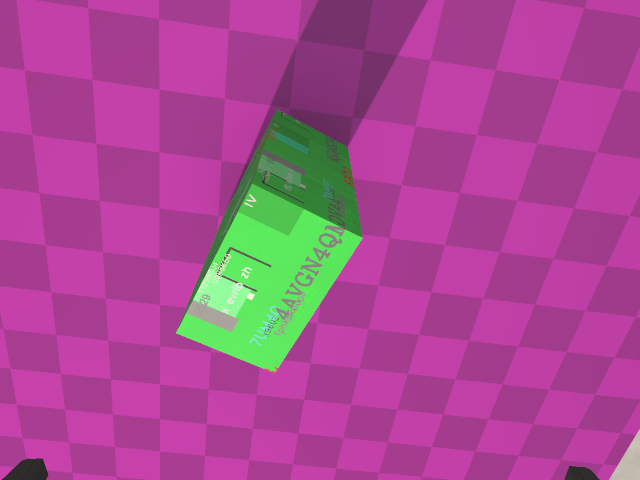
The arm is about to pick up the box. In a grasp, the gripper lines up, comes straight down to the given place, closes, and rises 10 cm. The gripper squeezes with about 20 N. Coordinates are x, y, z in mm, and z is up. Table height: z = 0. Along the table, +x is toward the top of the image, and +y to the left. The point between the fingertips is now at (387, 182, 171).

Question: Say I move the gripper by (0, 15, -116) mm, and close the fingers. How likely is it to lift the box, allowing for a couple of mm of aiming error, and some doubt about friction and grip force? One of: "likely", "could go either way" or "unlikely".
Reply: likely
